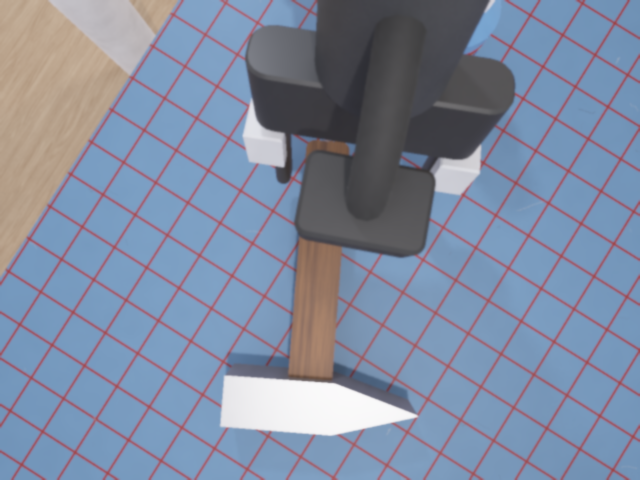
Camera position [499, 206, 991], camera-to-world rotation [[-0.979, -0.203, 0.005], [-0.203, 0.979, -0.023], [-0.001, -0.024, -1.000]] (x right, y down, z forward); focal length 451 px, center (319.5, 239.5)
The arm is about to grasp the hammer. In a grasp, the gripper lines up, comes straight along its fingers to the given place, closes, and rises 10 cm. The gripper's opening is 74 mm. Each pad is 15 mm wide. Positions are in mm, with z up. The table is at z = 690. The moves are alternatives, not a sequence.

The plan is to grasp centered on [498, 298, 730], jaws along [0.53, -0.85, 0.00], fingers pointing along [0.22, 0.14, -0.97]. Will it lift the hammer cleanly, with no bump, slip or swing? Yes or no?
No

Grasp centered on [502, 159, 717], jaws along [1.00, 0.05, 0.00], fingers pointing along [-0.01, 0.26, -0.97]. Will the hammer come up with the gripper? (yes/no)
no
